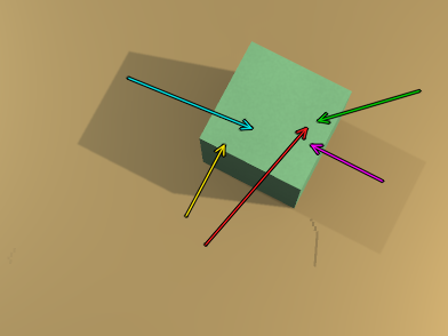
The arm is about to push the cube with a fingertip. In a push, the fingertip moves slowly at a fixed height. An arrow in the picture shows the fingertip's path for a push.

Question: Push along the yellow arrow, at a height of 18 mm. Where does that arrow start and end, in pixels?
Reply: From [186, 216] to [223, 145]

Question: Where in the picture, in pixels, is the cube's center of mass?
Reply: [273, 128]

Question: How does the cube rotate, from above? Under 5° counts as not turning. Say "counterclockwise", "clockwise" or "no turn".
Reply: clockwise
